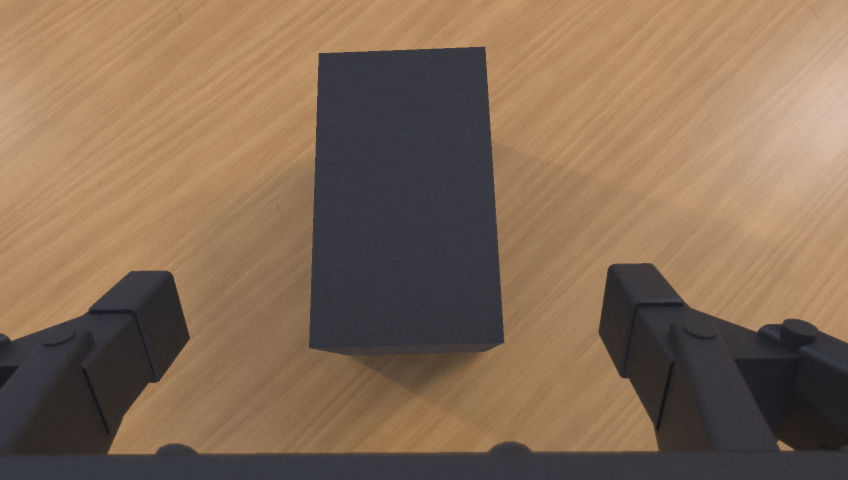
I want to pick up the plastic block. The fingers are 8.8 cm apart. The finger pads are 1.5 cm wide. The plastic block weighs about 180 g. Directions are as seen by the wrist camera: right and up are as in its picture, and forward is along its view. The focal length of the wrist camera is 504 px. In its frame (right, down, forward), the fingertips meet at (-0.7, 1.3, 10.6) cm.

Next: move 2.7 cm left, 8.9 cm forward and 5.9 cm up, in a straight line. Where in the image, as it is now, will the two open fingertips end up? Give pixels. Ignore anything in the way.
(223, 124) and (450, 119)

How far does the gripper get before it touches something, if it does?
About 6.7 cm

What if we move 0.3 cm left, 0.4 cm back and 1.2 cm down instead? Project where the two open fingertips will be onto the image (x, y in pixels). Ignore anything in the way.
(157, 368) and (594, 363)

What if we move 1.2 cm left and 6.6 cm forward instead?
(240, 280) and (498, 277)

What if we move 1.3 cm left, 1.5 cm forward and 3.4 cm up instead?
(159, 155) and (526, 148)

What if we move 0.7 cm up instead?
(182, 273) and (602, 267)

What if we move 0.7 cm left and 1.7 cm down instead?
(150, 388) and (569, 384)
